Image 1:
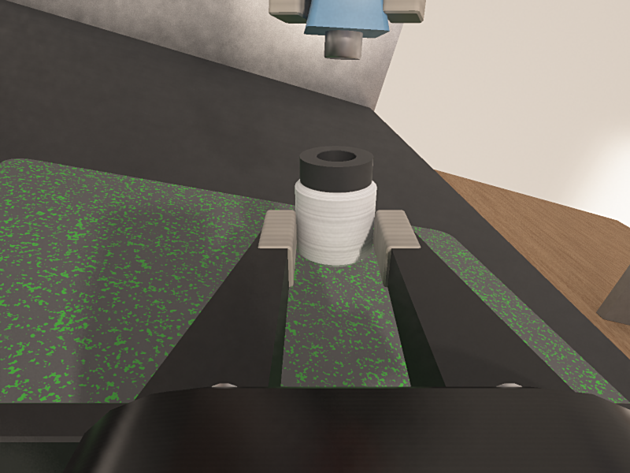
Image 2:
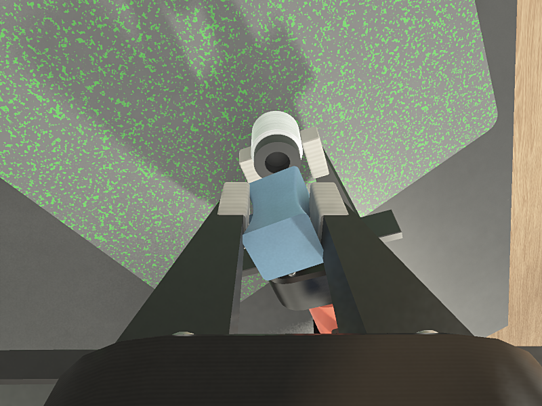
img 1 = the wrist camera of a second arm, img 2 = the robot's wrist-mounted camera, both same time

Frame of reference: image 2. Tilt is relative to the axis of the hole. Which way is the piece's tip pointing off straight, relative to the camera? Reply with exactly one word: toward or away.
away

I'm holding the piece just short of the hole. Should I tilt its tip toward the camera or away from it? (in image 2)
Toward the camera.

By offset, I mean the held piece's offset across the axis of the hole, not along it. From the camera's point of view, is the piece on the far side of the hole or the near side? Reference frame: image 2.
The near side
